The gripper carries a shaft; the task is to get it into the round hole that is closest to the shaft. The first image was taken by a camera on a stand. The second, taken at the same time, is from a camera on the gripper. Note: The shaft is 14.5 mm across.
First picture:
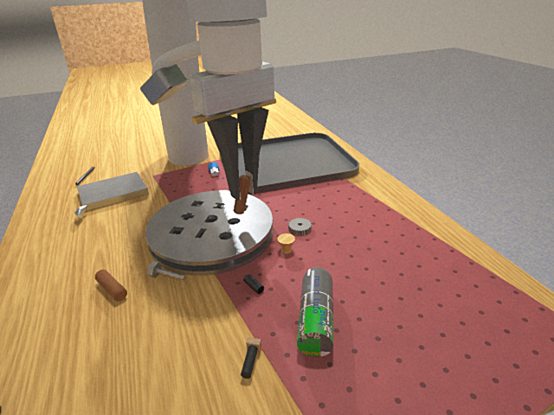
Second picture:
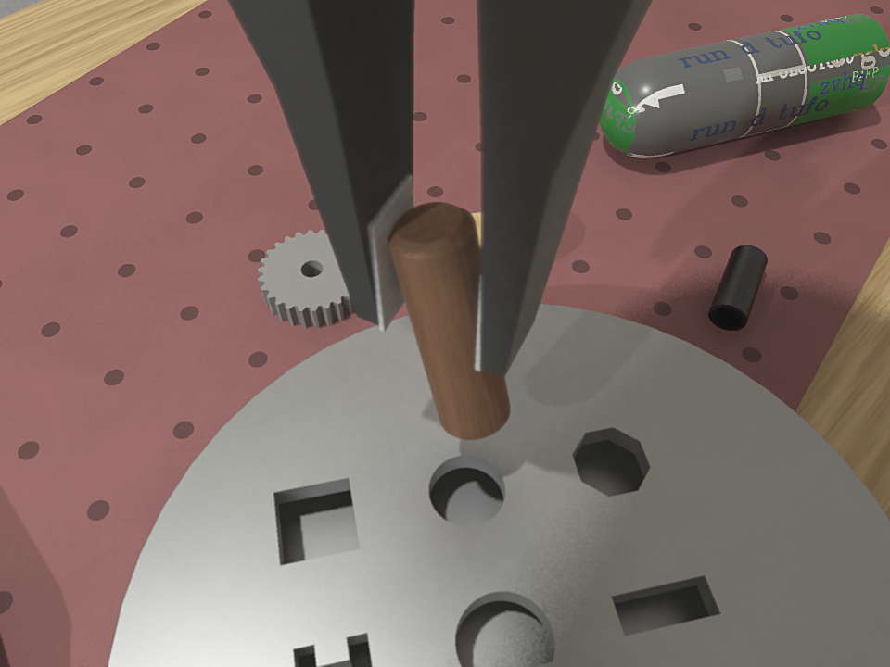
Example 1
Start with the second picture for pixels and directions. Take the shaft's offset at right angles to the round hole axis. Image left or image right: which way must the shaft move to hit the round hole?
Image left
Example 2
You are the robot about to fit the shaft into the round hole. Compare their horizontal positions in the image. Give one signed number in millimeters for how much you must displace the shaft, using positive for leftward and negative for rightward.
+0.9 mm
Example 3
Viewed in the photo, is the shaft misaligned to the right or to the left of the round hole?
Right
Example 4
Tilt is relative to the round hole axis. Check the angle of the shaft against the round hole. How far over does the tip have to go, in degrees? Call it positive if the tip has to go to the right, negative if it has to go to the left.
-11°
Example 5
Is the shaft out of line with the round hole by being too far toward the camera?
No
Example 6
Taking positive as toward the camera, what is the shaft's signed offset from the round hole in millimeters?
-8.8 mm
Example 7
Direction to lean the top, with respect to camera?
Toward the camera.
